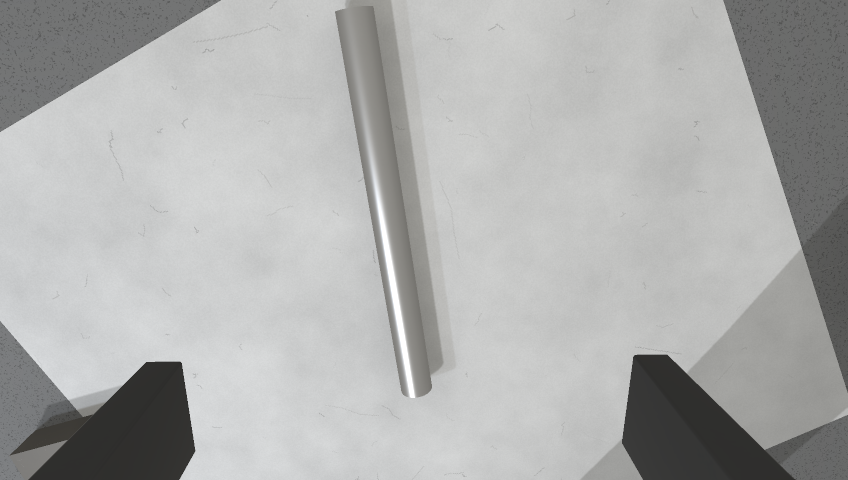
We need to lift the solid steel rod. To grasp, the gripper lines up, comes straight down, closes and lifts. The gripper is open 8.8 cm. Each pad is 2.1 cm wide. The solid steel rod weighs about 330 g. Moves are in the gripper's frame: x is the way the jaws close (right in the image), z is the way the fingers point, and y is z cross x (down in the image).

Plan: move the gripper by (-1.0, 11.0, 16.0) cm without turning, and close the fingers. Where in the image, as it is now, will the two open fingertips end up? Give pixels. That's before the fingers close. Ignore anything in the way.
(312, 404) and (473, 401)

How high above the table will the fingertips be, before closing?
0.8 cm

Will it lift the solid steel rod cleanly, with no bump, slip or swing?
No.

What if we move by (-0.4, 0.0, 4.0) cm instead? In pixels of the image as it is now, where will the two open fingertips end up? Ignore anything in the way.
(233, 318) and (556, 314)

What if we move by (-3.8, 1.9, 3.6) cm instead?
(106, 391) and (431, 386)

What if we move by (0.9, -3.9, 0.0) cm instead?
(212, 220) and (701, 217)

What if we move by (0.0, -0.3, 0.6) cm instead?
(199, 379) and (616, 372)

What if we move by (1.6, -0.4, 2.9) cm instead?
(298, 321) and (648, 317)

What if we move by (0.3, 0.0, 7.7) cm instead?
(285, 269) and (546, 267)

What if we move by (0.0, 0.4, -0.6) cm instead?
(179, 446) and (636, 437)
